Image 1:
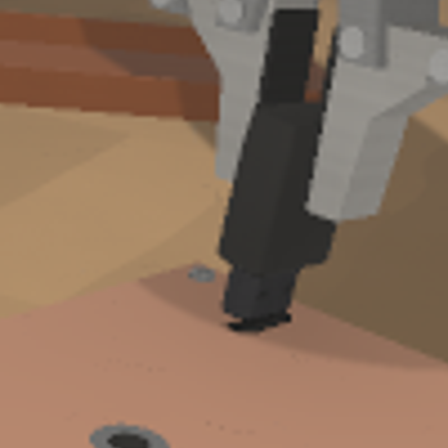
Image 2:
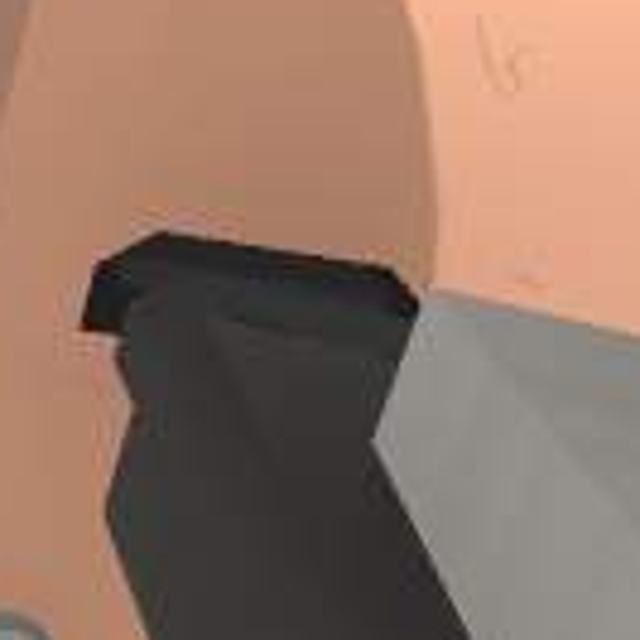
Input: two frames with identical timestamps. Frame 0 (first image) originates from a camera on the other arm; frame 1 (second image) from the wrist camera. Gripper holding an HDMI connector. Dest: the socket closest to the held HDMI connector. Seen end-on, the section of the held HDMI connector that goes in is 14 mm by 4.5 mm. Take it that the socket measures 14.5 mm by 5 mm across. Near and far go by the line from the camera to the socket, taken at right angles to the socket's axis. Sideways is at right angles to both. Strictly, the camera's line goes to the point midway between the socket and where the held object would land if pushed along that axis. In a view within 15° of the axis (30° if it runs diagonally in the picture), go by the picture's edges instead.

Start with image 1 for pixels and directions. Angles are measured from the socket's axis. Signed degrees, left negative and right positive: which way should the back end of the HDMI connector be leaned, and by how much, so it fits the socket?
-5°
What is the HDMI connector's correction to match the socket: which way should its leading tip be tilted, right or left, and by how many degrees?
Right, 5 degrees
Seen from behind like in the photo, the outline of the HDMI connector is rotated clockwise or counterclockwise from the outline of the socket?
clockwise
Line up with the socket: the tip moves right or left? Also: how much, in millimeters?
Right, 0.7 mm
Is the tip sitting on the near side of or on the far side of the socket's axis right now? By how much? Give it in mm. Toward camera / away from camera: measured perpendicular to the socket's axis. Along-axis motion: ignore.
Near side, 0.4 mm
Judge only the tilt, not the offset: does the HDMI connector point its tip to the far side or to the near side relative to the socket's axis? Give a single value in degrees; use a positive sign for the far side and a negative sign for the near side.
1
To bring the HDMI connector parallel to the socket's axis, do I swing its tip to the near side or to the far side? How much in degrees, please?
Near side, 1 degree
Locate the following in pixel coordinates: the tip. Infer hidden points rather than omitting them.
[259, 309]
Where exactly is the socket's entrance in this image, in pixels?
[261, 322]
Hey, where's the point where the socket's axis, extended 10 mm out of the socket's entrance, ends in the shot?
[270, 265]
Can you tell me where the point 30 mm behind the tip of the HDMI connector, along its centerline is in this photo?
[303, 135]
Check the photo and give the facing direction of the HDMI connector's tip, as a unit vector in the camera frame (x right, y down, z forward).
[-0.14, 0.91, 0.39]
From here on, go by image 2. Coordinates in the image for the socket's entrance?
[260, 302]
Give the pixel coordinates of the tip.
[291, 344]
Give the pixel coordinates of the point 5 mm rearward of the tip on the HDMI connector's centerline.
[331, 411]
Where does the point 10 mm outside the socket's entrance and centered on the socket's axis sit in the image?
[342, 457]
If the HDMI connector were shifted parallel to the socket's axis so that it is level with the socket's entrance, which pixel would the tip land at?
[274, 312]
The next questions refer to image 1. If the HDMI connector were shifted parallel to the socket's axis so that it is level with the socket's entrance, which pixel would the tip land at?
[256, 322]
